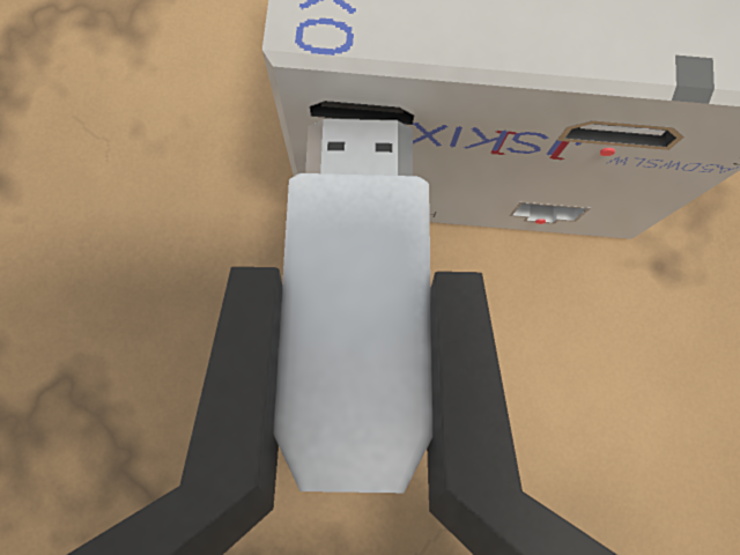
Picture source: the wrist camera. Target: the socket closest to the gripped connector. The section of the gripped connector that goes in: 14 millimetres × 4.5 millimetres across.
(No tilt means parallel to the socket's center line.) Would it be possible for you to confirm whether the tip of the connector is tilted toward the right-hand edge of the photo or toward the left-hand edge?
It is tilted toward the left-hand edge.
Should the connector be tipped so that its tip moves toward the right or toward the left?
Its tip should move toward the right.
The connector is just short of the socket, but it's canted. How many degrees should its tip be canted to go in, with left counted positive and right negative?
-3°
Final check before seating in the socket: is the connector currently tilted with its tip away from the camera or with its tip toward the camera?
It is tilted with its tip 6° away from the camera.
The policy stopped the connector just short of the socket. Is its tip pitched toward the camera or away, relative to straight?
Its tip is pitched away from the camera.
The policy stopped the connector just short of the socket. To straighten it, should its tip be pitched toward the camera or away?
Its tip should be pitched toward the camera.
